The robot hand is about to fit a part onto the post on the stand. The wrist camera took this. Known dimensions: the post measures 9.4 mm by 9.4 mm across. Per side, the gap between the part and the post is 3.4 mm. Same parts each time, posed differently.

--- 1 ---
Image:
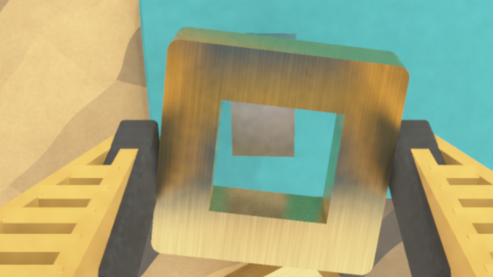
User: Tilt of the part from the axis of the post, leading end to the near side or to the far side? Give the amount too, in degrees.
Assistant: Far side, 8°

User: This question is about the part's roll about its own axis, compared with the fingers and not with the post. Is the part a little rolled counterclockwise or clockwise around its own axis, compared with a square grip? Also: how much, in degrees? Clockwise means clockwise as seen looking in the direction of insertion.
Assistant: Clockwise, 7°

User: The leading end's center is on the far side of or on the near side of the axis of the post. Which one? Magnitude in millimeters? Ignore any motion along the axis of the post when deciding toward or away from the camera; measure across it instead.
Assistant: Far side, 0.1 mm

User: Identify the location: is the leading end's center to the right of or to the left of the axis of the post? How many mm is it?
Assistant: Right, 1.9 mm

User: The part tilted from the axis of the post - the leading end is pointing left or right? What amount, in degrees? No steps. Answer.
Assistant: Left, 2°
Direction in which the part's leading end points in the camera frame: [0.00, -0.27, 0.96]

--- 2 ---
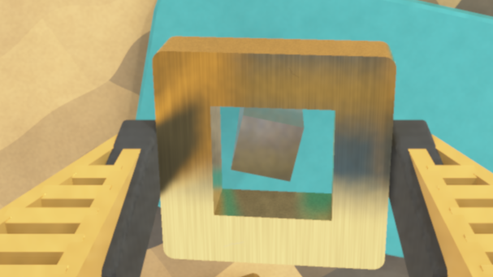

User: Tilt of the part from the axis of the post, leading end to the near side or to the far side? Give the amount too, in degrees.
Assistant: Far side, 1°

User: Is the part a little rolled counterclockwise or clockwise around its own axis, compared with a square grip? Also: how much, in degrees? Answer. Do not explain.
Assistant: 0°

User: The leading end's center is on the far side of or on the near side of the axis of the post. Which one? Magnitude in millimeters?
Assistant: Near side, 3.3 mm

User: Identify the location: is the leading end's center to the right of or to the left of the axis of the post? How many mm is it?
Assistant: Right, 1.4 mm

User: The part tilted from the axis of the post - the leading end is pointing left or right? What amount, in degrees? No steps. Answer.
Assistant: Right, 4°
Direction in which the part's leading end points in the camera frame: [0.08, -0.29, 0.95]

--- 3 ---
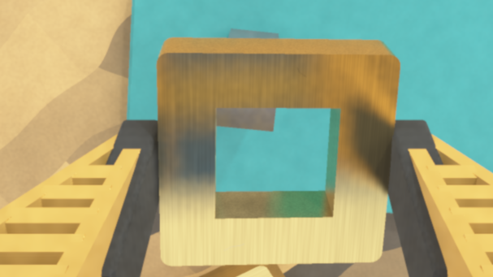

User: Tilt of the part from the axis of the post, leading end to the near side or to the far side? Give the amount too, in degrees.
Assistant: Near side, 1°

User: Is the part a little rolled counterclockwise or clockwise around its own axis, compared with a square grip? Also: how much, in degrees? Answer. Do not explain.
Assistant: Clockwise, 2°

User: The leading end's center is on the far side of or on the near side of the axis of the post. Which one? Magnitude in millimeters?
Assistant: Far side, 2.7 mm

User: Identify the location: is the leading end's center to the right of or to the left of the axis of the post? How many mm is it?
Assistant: Right, 4.3 mm

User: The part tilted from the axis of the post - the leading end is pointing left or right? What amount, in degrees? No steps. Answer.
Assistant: Left, 4°
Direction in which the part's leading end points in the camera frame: [-0.08, -0.29, 0.95]

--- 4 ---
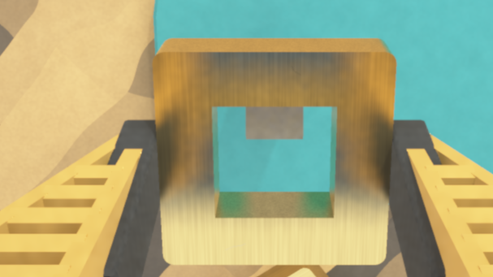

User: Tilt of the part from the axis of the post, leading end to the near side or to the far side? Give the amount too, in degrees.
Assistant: 0°

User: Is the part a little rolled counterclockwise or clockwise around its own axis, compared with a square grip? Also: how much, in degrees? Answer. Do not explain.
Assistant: 0°

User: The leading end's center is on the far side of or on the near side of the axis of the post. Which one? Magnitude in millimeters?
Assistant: 0.0 mm

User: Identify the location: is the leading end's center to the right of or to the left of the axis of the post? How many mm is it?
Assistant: 0.0 mm

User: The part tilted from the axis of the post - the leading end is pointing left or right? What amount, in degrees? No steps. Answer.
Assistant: 0°
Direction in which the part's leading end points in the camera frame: [0.00, -0.27, 0.96]

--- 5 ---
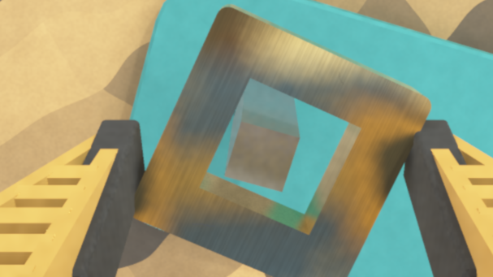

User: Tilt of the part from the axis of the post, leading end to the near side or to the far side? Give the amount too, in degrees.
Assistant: Far side, 6°

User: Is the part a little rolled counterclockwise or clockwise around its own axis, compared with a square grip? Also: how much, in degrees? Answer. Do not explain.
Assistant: Clockwise, 25°

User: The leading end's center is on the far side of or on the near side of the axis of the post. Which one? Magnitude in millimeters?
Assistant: Near side, 4.3 mm

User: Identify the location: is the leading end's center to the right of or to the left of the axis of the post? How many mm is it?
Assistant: Right, 2.4 mm

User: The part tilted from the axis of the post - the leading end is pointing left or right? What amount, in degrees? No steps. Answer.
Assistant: Left, 2°
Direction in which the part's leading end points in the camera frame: [-0.04, -0.12, 0.99]

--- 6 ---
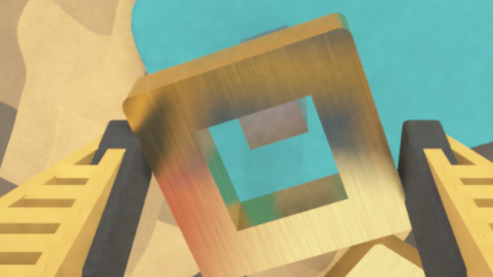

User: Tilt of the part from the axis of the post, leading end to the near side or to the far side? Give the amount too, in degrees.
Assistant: 0°

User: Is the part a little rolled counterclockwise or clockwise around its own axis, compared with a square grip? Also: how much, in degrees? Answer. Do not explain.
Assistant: Counterclockwise, 20°

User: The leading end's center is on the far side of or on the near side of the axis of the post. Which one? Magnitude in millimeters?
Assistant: Far side, 2.0 mm

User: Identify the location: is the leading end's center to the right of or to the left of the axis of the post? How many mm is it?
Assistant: Right, 0.8 mm

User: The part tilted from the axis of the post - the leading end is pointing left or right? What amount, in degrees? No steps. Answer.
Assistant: 0°
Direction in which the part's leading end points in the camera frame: [0.02, -0.33, 0.94]

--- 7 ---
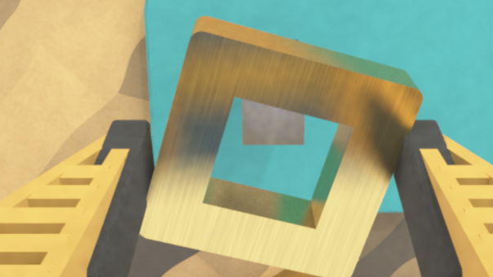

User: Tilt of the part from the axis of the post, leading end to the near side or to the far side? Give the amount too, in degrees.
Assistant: Near side, 3°

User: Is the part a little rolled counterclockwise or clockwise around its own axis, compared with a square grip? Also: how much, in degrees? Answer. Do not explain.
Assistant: Clockwise, 17°

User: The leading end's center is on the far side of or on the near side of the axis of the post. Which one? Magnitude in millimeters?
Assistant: Far side, 2.2 mm

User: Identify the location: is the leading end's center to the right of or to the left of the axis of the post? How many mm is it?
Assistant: Right, 0.2 mm

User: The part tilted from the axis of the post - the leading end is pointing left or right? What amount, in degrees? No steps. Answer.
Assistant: Left, 3°
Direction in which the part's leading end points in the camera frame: [-0.05, -0.32, 0.95]

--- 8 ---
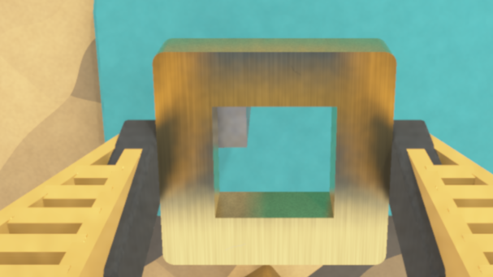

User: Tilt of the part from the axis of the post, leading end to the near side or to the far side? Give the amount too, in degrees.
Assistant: 0°

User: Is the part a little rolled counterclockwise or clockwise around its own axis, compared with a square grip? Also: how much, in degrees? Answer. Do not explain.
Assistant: 0°

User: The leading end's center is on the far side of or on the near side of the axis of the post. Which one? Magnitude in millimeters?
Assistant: Far side, 2.2 mm

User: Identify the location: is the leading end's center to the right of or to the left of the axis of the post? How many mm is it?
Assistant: Right, 9.1 mm

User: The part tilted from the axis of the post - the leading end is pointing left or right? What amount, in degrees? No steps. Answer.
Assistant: 0°
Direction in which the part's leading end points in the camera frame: [0.00, -0.27, 0.96]
